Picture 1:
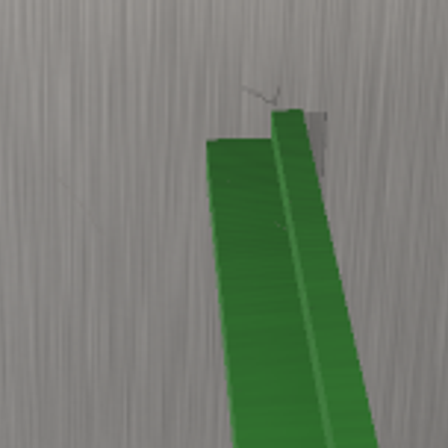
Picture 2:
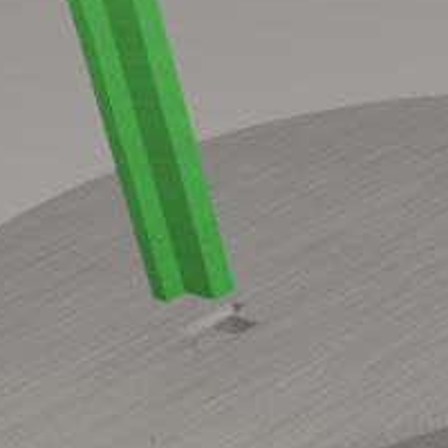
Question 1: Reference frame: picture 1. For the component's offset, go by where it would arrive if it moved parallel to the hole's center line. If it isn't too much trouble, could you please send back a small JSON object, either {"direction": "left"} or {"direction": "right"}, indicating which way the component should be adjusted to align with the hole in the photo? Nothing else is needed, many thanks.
{"direction": "right"}
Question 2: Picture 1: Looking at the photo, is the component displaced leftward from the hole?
Yes
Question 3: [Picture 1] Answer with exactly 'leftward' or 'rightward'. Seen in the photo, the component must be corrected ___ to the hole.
rightward
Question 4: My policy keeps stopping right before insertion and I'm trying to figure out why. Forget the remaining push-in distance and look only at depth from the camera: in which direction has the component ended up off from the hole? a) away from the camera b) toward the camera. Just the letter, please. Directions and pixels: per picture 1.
b
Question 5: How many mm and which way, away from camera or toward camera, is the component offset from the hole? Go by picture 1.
4.0 mm toward the camera.
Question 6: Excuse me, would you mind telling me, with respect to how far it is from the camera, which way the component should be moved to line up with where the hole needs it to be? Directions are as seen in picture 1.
Farther from the camera
